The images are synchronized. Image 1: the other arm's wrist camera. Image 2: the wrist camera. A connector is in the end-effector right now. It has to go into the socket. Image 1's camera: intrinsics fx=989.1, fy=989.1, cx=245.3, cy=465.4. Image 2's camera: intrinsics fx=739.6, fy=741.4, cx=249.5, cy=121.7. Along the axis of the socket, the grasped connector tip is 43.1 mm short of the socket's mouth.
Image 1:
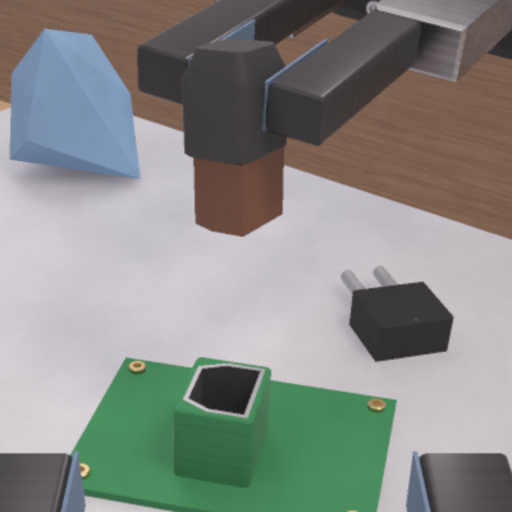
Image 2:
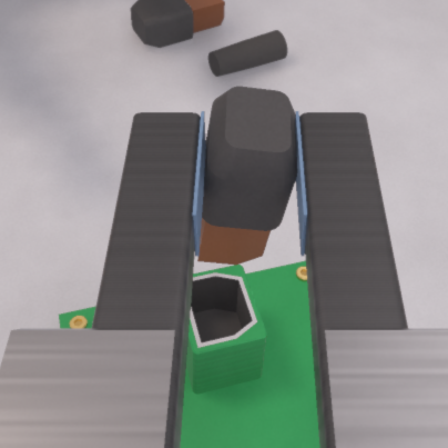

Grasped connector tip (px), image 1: (236, 221)
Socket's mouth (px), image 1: (223, 387)
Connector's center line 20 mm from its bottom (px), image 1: (236, 134)
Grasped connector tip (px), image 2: (231, 228)
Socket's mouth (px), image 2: (219, 305)
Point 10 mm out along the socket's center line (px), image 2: (220, 284)
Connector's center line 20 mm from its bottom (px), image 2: (244, 176)
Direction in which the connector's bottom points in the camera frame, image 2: [-0.15, 0.65, 0.74]
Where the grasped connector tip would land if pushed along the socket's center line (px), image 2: (225, 330)
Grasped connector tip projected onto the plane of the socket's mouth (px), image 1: (231, 370)

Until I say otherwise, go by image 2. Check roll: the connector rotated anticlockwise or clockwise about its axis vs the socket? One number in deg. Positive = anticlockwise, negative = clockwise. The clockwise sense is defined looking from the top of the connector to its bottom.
-17

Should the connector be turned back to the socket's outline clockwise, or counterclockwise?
counterclockwise

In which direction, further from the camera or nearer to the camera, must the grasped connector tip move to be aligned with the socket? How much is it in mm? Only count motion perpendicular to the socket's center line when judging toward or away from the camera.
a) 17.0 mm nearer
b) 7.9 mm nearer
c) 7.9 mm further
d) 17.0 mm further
c

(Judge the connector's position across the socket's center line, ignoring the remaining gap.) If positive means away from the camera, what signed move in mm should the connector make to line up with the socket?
+7.9 mm

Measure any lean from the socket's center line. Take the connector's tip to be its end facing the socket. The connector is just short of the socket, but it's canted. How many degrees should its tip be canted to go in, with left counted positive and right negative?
-6°

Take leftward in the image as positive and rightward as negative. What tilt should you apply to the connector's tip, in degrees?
-6°

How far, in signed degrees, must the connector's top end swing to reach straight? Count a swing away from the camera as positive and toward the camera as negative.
+7°

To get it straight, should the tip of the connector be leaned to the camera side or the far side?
Lean it 7° to the camera side.

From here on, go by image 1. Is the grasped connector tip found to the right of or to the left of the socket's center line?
Right

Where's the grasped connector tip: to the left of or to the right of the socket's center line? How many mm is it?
2.0 mm right

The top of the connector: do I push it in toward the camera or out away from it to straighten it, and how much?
In toward the camera, 9 degrees

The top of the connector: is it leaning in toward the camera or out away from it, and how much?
Out away from the camera, 9 degrees
